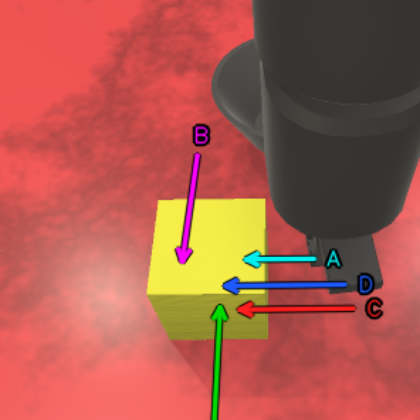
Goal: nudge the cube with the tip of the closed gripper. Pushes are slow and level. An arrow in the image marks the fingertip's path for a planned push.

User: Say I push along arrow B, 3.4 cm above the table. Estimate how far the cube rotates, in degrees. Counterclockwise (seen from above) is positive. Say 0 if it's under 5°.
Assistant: 34
